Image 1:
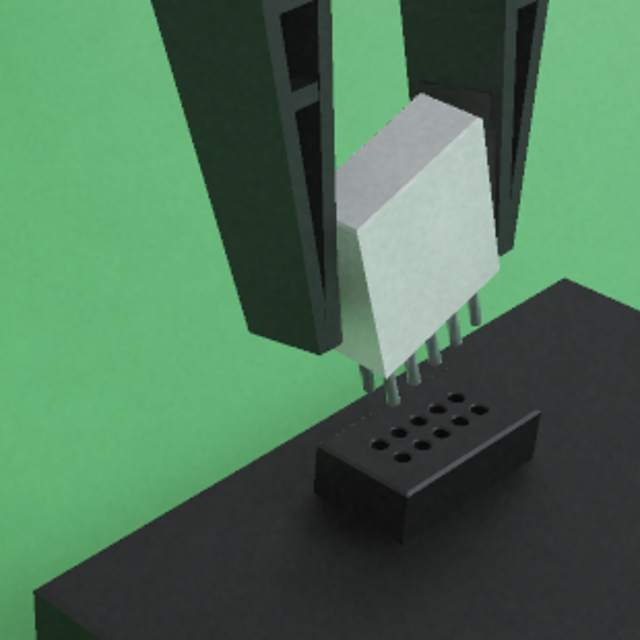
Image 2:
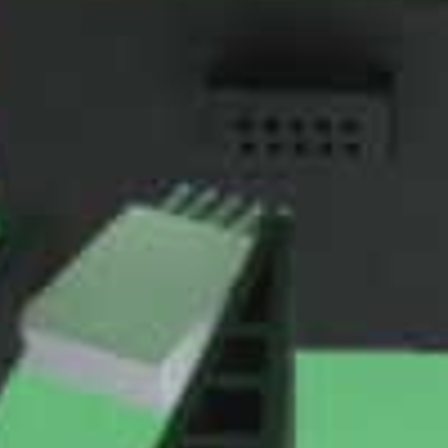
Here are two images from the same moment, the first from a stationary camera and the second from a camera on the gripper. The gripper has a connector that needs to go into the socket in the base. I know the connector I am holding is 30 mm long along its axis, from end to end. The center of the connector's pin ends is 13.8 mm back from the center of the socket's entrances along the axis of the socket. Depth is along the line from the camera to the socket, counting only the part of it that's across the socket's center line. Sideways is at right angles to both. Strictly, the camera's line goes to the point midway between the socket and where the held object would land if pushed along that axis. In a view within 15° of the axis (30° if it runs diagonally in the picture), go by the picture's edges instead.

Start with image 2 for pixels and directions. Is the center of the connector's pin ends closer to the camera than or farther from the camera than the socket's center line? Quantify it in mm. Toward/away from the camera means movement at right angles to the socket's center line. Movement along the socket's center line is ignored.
farther, 3.9 mm

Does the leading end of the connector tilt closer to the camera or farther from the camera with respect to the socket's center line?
closer

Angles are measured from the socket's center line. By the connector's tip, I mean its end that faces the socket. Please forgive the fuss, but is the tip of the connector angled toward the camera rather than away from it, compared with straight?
Yes

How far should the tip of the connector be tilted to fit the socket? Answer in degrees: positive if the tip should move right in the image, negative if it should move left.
-18°
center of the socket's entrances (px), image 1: [429, 426]
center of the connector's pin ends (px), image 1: [423, 355]
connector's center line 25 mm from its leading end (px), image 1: [395, 194]
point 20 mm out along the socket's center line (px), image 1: [447, 281]
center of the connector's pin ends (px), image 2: [236, 211]
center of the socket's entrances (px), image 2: [297, 138]
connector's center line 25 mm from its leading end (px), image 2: [118, 340]
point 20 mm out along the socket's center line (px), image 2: [271, 229]
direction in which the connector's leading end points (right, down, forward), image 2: [0.35, -0.55, 0.76]
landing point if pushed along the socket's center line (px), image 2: [256, 150]
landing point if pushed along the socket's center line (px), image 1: [411, 453]

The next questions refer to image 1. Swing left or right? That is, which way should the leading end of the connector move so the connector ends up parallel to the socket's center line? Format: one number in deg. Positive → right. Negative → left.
-11

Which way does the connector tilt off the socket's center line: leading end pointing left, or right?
right
